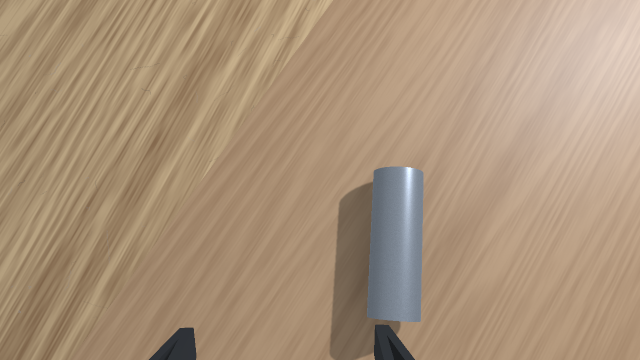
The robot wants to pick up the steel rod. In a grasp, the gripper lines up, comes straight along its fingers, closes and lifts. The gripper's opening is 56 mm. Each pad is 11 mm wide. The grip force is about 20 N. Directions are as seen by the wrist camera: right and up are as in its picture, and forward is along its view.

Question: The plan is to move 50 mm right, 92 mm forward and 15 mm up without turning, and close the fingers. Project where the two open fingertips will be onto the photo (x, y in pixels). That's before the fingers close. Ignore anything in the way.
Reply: (341, 248) and (449, 247)

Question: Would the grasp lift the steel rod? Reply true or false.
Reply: false
